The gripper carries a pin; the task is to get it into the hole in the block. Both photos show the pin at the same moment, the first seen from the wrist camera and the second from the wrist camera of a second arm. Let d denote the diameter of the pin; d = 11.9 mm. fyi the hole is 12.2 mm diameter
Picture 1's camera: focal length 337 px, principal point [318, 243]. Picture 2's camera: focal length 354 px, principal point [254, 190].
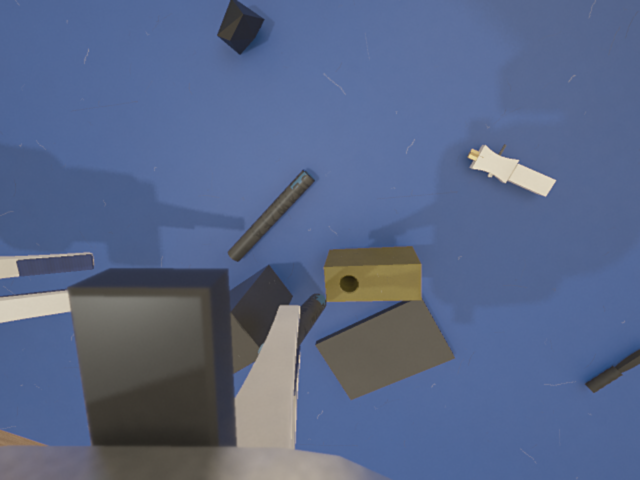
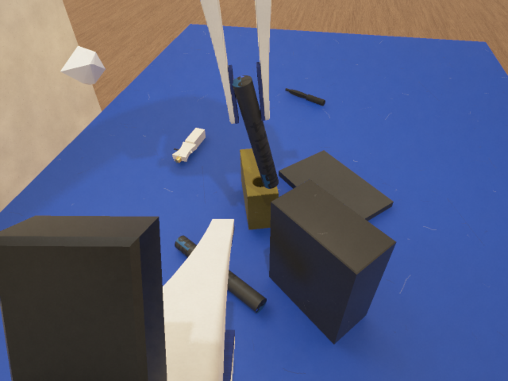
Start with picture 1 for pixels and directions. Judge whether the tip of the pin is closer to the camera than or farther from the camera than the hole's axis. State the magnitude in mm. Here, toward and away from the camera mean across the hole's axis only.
10 mm farther

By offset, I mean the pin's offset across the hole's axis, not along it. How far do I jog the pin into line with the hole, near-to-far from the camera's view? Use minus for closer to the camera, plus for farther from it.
-10 mm

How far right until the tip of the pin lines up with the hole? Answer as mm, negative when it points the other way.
17

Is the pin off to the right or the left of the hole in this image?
The left

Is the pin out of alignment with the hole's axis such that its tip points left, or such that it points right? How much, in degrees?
6 deg right

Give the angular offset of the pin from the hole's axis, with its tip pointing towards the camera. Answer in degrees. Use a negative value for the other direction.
-12

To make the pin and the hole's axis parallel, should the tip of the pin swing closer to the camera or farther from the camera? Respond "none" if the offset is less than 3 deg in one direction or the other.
closer

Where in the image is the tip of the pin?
[317, 302]

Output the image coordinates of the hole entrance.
[348, 284]

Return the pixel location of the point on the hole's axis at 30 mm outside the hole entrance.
[346, 304]

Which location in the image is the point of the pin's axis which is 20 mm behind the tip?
[310, 310]

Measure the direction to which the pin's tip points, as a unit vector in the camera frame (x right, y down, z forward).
[0.19, -0.06, 0.98]

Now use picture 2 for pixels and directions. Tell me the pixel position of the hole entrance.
[260, 181]

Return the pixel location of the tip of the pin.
[270, 182]

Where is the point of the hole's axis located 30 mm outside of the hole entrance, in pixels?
[260, 152]

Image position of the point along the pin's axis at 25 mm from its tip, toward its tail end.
[264, 158]

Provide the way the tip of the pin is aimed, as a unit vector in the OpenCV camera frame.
[0.23, 0.66, 0.72]

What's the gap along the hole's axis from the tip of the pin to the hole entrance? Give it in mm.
15 mm

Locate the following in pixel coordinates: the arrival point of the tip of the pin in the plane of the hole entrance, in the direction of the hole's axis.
[270, 197]

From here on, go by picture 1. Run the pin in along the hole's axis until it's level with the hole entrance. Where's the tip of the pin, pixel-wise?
[320, 292]
